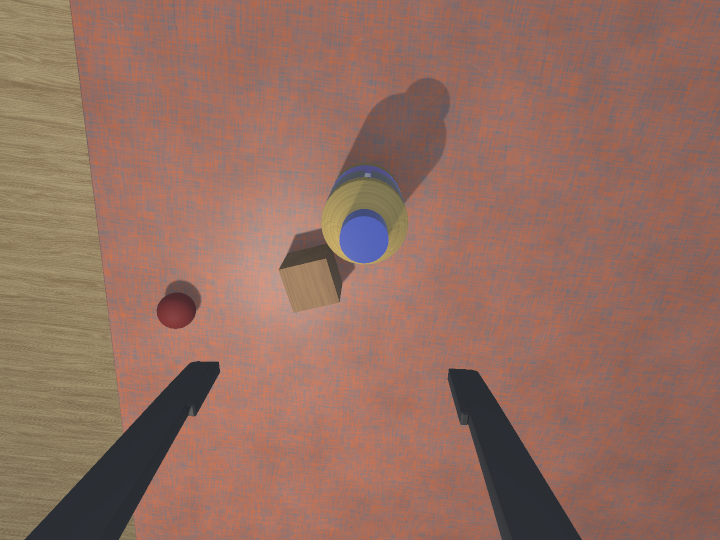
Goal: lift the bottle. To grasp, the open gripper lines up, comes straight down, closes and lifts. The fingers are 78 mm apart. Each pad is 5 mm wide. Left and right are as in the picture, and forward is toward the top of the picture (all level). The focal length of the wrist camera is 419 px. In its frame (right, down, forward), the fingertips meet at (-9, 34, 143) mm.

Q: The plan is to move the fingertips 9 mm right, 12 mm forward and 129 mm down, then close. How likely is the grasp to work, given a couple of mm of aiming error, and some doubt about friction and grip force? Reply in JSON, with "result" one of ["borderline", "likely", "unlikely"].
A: {"result": "likely"}

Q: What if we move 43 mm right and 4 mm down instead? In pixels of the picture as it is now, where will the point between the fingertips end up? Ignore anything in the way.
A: (456, 365)

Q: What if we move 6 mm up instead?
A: (332, 379)

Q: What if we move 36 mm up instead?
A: (322, 452)

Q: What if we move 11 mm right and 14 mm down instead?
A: (364, 348)

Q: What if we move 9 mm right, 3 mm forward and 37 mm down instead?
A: (362, 312)

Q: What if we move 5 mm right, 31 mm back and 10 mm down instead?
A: (349, 421)

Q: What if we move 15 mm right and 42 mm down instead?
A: (374, 313)

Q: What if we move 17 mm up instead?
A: (329, 403)
